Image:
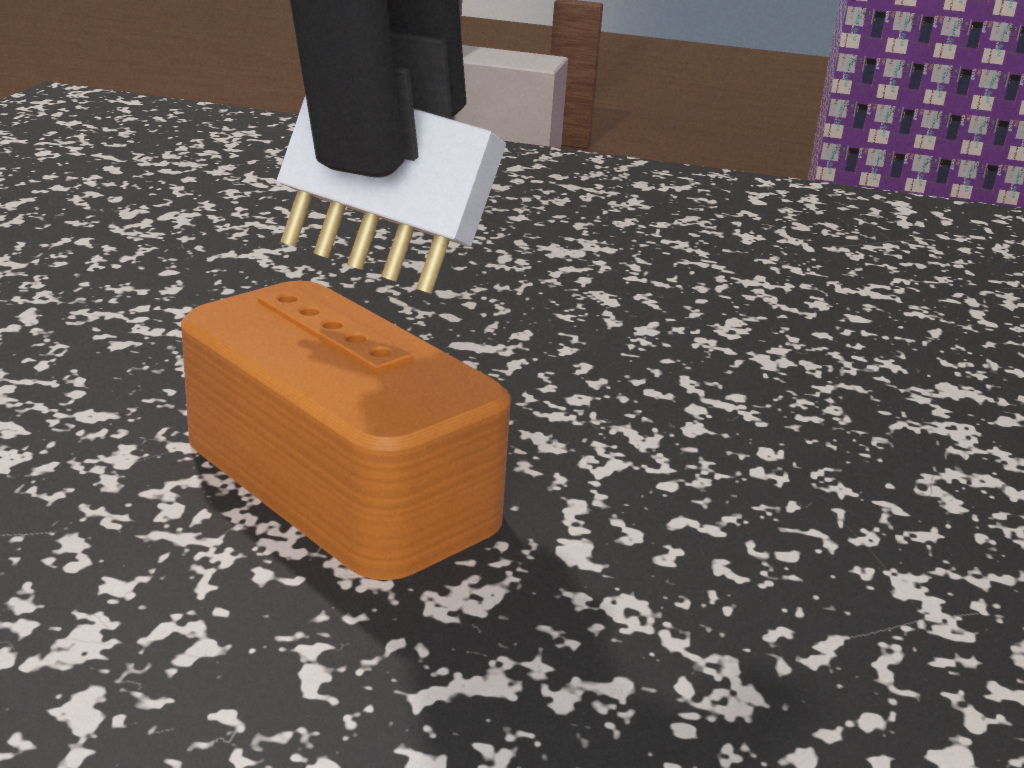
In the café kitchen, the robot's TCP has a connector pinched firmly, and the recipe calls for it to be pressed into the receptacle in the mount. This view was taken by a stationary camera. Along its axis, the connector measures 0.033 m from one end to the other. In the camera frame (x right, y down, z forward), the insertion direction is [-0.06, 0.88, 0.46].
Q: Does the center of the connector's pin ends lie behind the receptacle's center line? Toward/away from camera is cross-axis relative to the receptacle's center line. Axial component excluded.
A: No
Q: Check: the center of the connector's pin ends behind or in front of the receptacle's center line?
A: In front
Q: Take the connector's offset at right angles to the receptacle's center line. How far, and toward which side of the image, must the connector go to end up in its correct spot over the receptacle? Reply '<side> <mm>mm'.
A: left 4.4mm
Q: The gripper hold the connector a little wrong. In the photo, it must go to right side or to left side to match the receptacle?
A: Left side
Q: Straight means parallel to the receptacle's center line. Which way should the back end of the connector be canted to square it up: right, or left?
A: It should be canted left.
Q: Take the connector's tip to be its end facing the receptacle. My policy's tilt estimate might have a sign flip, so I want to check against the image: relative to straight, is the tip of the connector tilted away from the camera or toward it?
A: The tip is tilted toward the camera.
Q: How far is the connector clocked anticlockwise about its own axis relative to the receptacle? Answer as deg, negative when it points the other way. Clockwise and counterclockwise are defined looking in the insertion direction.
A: 22
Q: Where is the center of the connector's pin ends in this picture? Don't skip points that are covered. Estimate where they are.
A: (354, 267)
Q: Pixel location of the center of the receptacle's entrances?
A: (332, 323)
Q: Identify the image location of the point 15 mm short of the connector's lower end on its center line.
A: (378, 196)
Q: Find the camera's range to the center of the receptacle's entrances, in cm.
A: 26.3 cm
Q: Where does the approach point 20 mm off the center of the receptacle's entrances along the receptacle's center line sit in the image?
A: (332, 232)
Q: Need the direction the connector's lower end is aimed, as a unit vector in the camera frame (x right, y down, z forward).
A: [-0.33, 0.94, 0.04]
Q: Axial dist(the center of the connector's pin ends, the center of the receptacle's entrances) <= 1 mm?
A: No
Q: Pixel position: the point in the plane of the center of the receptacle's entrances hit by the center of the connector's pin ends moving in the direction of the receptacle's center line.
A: (354, 328)
